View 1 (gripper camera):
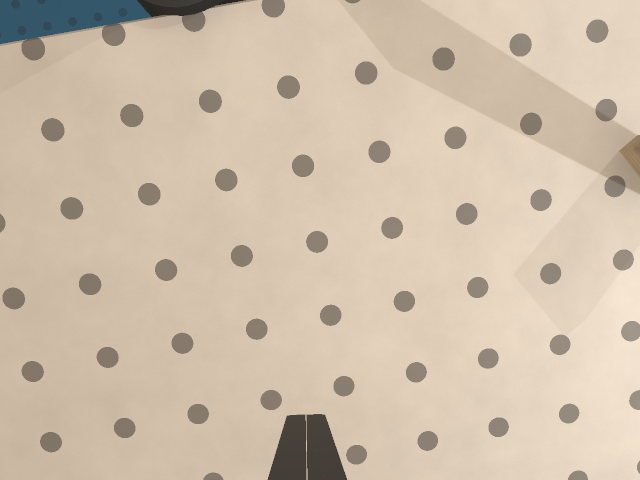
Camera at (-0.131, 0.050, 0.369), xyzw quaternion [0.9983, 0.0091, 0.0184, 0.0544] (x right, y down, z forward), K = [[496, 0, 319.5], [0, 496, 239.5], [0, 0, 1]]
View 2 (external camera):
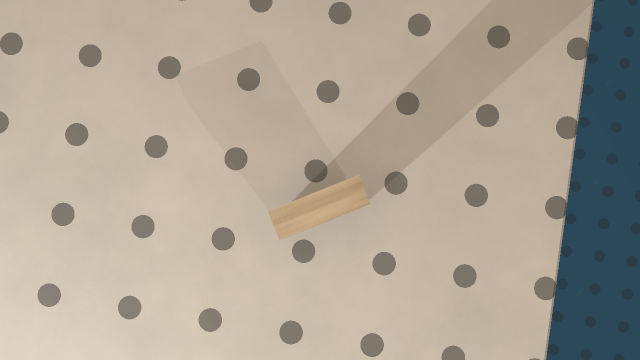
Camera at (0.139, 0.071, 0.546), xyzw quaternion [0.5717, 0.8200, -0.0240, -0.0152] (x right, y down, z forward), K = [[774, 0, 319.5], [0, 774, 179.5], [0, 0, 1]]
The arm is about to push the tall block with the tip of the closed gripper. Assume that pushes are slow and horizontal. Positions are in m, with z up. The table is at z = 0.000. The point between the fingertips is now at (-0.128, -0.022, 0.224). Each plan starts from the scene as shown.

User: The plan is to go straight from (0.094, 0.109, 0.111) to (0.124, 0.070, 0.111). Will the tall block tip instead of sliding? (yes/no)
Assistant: yes

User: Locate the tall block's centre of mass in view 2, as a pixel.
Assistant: (319, 209)

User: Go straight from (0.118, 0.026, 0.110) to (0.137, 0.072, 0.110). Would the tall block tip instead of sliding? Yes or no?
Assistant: Yes
